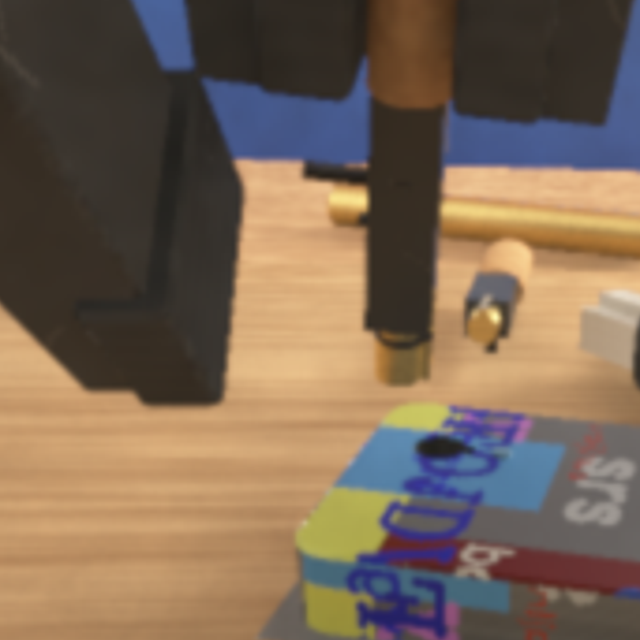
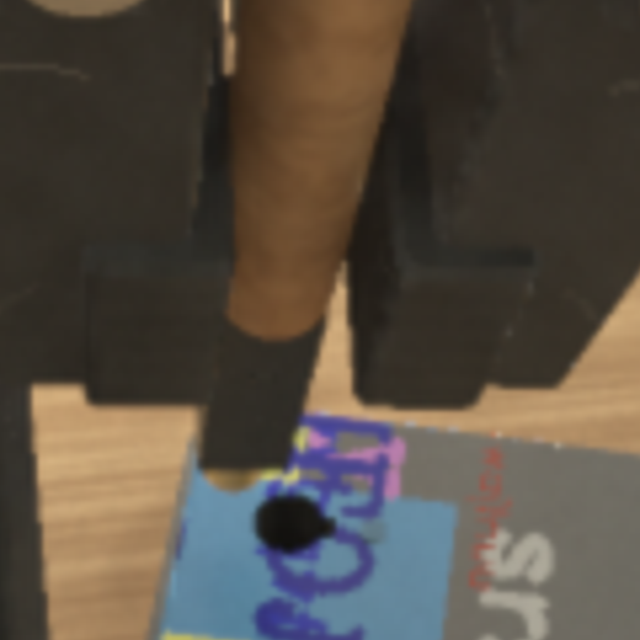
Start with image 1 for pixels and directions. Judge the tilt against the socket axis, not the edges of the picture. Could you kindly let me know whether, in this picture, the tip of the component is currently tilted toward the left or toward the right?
The tip is tilted toward the left.
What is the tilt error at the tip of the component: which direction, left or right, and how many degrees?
Left, 4.0°
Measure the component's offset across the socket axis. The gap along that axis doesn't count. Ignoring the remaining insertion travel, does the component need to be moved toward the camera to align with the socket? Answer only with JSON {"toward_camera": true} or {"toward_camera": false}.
{"toward_camera": true}
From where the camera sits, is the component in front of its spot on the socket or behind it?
behind
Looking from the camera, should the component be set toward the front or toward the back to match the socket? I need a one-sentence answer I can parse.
It should be set toward the front.
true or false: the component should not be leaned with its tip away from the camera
true
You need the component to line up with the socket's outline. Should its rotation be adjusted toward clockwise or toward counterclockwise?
It should be adjusted toward clockwise.
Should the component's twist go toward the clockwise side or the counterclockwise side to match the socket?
clockwise
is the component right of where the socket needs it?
no
